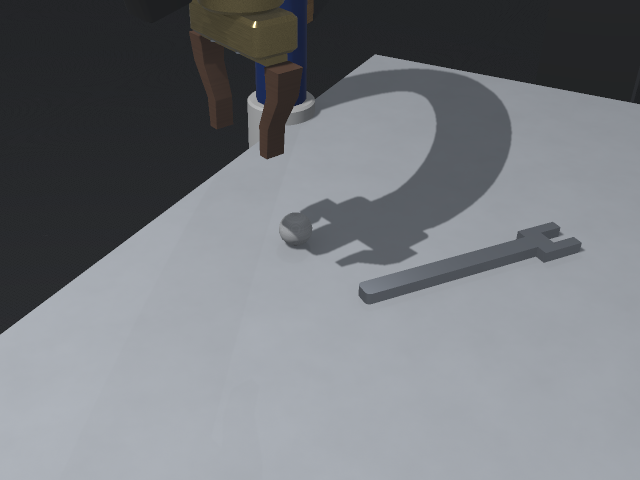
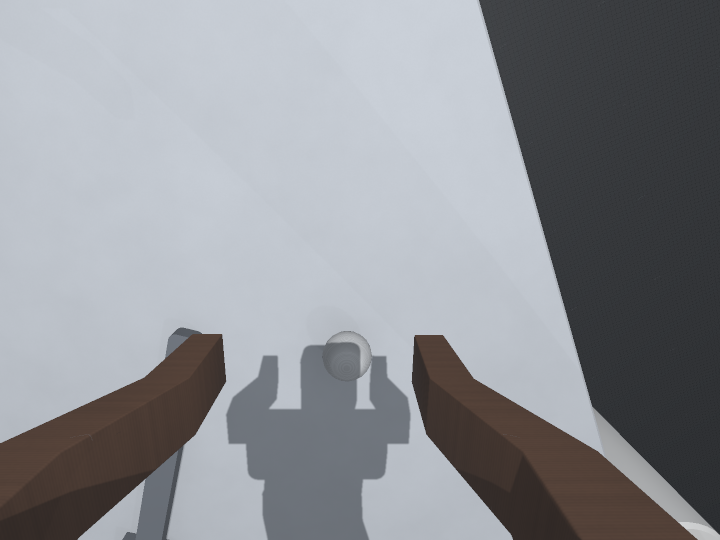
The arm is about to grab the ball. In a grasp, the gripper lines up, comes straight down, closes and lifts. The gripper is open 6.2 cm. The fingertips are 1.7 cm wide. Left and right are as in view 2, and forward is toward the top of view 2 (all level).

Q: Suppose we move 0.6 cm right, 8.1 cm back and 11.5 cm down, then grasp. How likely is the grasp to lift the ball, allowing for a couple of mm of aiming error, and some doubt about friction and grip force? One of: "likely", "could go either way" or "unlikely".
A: unlikely
